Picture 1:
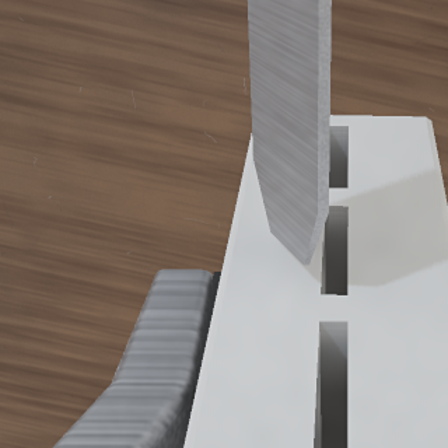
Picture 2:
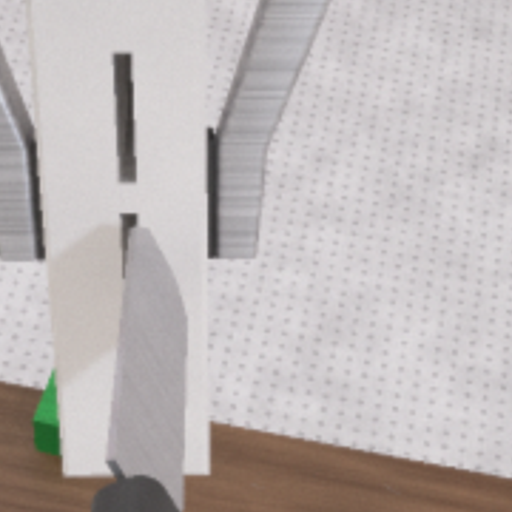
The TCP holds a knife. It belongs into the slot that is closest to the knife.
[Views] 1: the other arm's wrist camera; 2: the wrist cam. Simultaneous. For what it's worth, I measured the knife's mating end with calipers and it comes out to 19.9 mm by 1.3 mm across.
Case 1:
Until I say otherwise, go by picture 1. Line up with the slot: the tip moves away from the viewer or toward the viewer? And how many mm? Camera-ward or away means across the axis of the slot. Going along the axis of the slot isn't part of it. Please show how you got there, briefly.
Picture 1: tip at (289, 247), slot at (335, 247)
Picture 2: tip at (160, 253), slot at (131, 271)
Let g be the gap along the axis, d the offset away from picture 1's camera, and s the offset to the right in picture 1
s ≈ -5.7 mm
In picture 1 it looks -0.1 mm out along the axis: 0.86 g + 0.51 d + 0.02 s = -0.1
In picture 2 it looks -3.8 mm out along the axis: 0.36 g + 0.92 d + 0.16 s = -3.8
Solving: g = 2.4 mm, d = -4.1 mm
So: Away, 4.1 mm
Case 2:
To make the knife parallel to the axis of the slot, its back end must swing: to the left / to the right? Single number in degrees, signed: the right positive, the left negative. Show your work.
Tip at (289, 247)
20 mm back along its center line: (286, 76)
If it were straight, that would be at (282, 83)
The difference has a component of 4.1 px to the right
At about 9.39 px/mm, that's 4.1 / 9.39 = 0.4 mm
Its back end leans asin(0.4 / 20) = 1° that way, so its tip points to the left
So: -1
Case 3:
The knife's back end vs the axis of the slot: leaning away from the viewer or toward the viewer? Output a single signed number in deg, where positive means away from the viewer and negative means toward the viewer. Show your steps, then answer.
If it were straight, the knife would be seen about 59° from end-on
It's seen about 66° from end-on
Its back end leans 66 - 59 = 7° away from the viewer, so its tip points toward the viewer
So: 7
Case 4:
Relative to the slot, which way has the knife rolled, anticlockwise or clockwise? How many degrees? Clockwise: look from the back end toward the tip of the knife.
Anticlockwise, 25 degrees
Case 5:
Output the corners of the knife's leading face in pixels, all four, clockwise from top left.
(270, 231), (275, 231), (309, 264), (304, 265)
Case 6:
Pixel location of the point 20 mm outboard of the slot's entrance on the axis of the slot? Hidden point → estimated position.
(335, 91)
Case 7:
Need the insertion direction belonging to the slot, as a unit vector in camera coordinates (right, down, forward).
[-0.03, 0.77, 0.63]
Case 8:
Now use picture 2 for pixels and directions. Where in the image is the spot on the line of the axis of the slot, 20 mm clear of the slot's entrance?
(127, 315)
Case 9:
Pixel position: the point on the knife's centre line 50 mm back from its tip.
(151, 410)
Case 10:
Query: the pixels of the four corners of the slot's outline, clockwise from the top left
(119, 213), (138, 213), (142, 327), (125, 327)
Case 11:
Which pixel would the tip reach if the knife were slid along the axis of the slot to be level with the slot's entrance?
(161, 249)
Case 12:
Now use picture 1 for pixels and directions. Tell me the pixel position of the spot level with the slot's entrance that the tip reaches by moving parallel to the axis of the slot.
(289, 264)
